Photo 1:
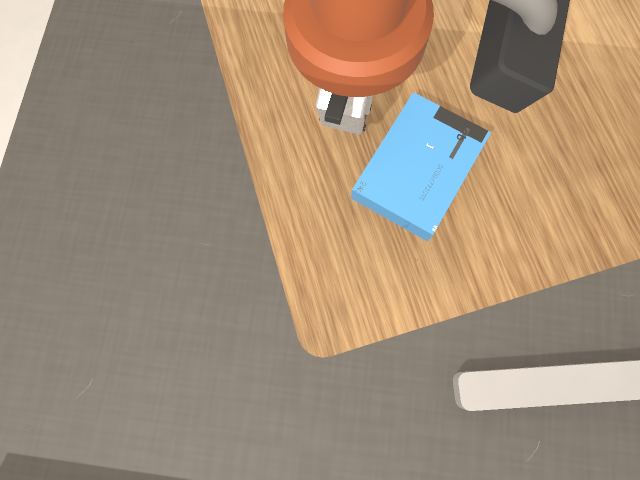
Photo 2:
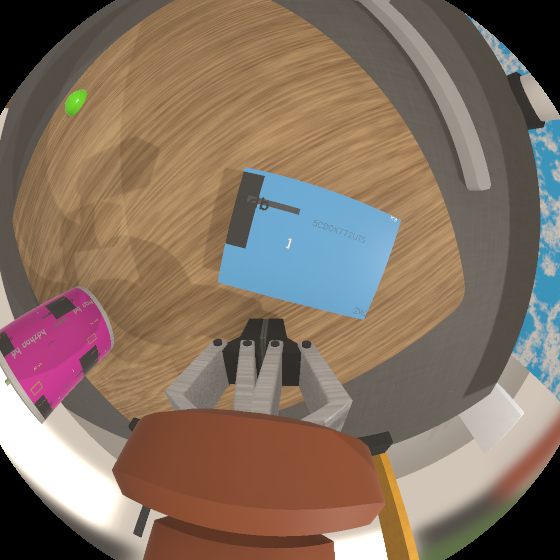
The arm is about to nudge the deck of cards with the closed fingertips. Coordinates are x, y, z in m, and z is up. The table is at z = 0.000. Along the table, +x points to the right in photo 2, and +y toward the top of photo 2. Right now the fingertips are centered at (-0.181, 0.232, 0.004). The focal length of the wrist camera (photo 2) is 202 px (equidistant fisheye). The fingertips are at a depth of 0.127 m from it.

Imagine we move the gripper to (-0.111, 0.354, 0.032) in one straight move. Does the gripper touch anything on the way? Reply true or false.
true

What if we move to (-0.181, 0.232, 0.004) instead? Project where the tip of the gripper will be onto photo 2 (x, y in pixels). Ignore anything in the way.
(266, 333)

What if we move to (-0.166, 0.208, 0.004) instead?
(289, 362)

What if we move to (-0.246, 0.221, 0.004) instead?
(180, 342)

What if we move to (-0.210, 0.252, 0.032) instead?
(204, 328)
